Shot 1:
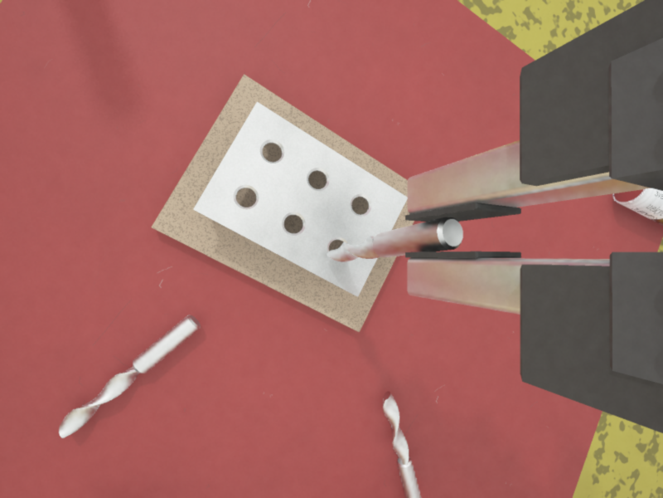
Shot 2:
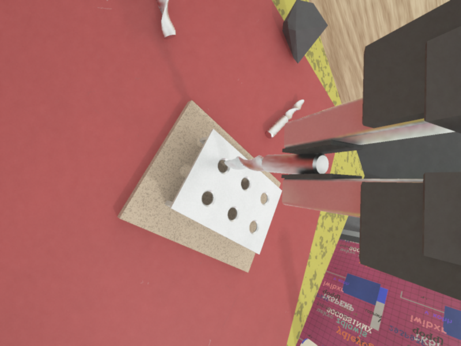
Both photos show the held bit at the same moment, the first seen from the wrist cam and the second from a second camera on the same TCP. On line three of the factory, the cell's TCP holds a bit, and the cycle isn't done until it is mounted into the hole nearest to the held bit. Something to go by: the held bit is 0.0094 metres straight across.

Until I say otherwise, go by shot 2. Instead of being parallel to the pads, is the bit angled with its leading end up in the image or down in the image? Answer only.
Up
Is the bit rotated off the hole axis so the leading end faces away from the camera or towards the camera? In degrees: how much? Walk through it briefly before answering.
Leading end at (230, 162)
50 mm back along its center line: (276, 163)
If it were straight, that would be at (288, 158)
The difference has a component of 11.1 px towards the camera
At about 1.15 px/mm, that's 11.1 / 1.15 = 9.7 mm
Its rear end leans asin(9.7 / 50) = 11° that way, so its leading end points away from the camera
=> 11° away
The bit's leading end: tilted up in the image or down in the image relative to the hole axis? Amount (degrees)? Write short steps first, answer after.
Leading end at (230, 162)
50 mm back along its center line: (276, 163)
If it were straight, that would be at (288, 158)
The difference has a component of 4.5 px down in the image
At about 1.89 px/mm, that's 4.5 / 1.89 = 2.4 mm
Its rear end leans asin(2.4 / 50) = 3° that way, so its leading end points up in the image
=> 3° up
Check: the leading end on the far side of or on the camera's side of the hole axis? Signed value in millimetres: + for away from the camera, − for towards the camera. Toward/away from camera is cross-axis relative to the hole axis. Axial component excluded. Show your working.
Shot 2: leading end at (230, 162), hole at (224, 166)
Shot 1: leading end at (335, 253), hole at (338, 248)
Let g be the gap along the axis, d the offset away from shot 2's camera, and s the offset downward in shot 2
s ≈ -2.3 mm
In shot 2 it looks 4.5 mm out along the axis: 0.62 g + 0.79 d + 0.01 s = 4.5
In shot 1 it looks -1.8 mm out along the axis: 0.25 g - 0.97 d - 0.05 s = -1.8
Solving: g = 3.6 mm, d = 2.9 mm
=> 2.9
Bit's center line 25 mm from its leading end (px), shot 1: (359, 249)
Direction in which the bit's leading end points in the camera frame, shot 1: [-0.41, 0.08, 0.91]
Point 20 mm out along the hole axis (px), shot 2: (242, 165)
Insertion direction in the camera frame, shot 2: [-0.64, 0.00, 0.77]
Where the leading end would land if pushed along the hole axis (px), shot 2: (226, 162)
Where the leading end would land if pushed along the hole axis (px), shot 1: (333, 253)
